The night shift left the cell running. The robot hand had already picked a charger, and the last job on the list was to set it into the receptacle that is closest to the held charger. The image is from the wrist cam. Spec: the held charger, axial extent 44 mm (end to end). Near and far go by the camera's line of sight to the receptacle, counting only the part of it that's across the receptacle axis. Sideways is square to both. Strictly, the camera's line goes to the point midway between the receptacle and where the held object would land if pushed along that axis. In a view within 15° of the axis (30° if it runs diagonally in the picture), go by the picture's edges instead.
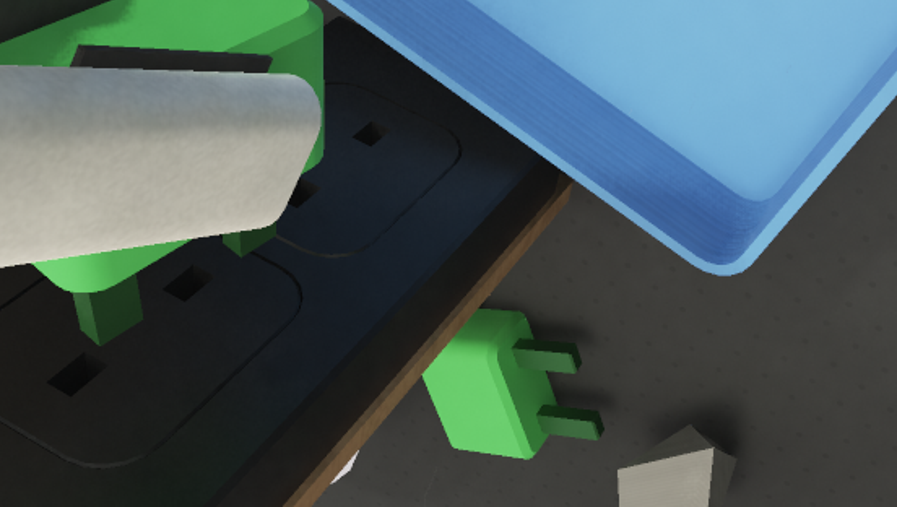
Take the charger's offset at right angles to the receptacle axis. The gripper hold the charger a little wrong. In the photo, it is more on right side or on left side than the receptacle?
Right side
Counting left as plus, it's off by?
-6.8 mm
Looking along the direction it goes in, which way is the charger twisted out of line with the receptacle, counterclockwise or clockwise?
It's twisted 11° clockwise out of line.
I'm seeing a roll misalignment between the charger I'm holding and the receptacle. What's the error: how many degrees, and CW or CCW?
11° CW
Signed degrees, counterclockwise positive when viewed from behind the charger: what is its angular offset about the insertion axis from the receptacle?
-11
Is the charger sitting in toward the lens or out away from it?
in
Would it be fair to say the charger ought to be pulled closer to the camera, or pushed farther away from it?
pushed
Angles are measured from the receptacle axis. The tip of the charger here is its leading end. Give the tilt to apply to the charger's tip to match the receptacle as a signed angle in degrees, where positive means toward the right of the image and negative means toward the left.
-3°
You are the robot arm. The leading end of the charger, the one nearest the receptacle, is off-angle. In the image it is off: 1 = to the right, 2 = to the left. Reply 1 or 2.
1
